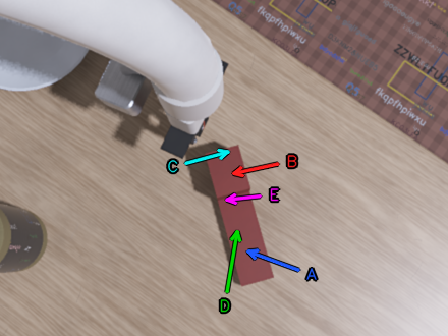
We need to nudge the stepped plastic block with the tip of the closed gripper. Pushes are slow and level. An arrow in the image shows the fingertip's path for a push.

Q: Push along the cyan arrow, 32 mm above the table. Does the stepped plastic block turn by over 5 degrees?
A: Yes
